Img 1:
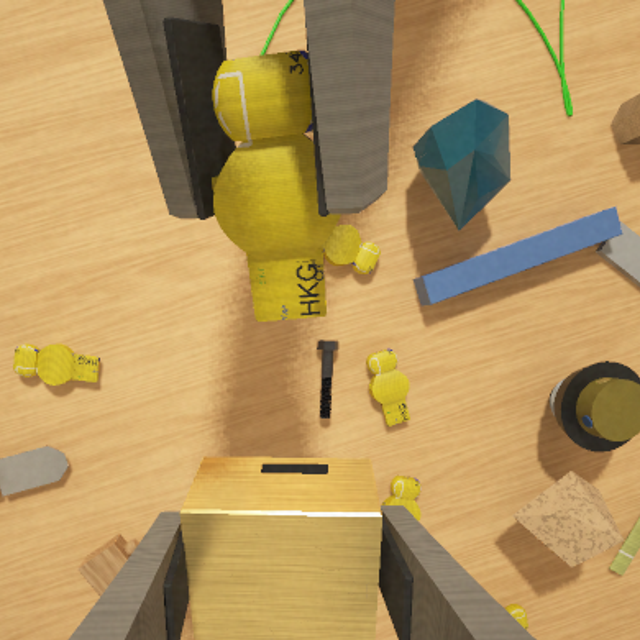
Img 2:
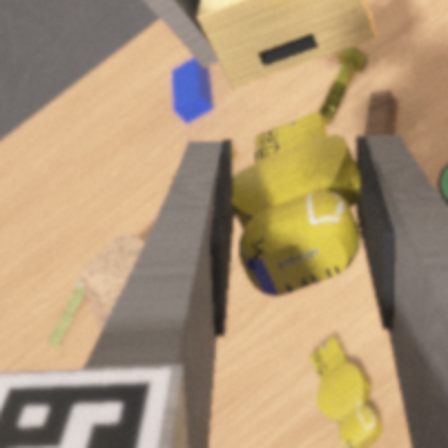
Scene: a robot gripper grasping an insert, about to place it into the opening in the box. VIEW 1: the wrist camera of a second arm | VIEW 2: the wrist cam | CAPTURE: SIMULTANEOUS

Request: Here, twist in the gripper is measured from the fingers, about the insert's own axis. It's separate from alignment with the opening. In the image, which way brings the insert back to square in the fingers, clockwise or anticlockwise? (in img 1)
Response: clockwise
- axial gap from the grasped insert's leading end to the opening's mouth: 39.4 mm
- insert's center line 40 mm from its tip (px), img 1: x=270, y=117
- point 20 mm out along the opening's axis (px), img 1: x=293, y=395
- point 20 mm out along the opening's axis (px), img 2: x=288, y=86
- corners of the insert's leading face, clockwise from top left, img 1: x=259, y=316, x=325, y=310, x=325, y=316, x=257, y=322
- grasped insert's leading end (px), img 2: x=290, y=129
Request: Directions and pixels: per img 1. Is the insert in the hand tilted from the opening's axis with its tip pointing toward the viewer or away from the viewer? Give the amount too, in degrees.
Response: away, 7 deg
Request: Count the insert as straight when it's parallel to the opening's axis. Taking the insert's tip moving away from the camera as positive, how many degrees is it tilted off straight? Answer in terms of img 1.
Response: 7°
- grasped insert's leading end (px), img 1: x=291, y=316
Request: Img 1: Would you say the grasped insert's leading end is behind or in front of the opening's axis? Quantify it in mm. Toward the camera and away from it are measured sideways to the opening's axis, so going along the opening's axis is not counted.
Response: behind, 0.2 mm
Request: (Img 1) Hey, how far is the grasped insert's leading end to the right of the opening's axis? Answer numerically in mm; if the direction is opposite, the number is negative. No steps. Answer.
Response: -0.2
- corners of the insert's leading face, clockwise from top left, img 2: x=256, y=134, x=318, y=110, x=324, y=124, x=262, y=148
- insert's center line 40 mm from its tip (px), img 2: x=298, y=230
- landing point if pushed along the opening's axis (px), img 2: x=288, y=50
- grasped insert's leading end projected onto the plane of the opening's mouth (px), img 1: x=294, y=468
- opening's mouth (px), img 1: x=294, y=468
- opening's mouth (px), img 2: x=288, y=50
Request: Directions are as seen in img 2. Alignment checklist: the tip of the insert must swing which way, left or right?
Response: right
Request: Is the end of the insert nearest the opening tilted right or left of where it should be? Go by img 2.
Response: left
